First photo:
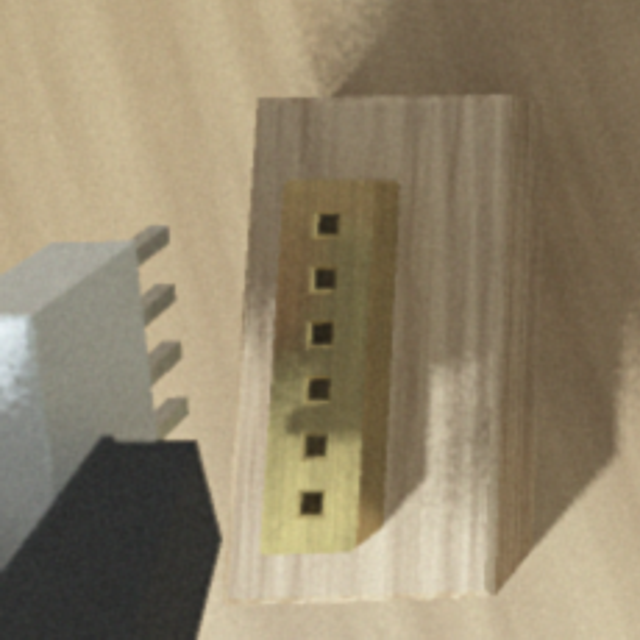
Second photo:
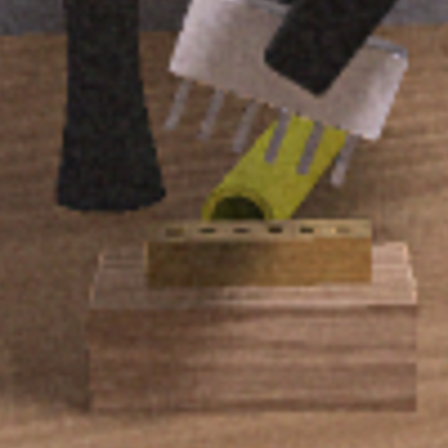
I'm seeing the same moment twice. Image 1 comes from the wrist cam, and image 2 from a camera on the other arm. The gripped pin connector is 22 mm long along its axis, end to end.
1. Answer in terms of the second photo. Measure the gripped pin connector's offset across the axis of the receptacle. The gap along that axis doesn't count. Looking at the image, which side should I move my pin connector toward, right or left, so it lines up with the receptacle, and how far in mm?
Right, 0.6 mm
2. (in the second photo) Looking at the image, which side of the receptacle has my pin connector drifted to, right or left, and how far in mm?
Left, 0.6 mm
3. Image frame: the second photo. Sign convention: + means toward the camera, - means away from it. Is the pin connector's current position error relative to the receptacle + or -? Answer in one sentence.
The error is +.
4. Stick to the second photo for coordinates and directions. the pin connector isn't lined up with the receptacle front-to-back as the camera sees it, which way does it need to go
back, away from the camera
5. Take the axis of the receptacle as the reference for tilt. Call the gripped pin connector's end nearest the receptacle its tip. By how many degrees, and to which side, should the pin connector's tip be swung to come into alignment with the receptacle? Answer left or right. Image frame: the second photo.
20.6 degrees, right
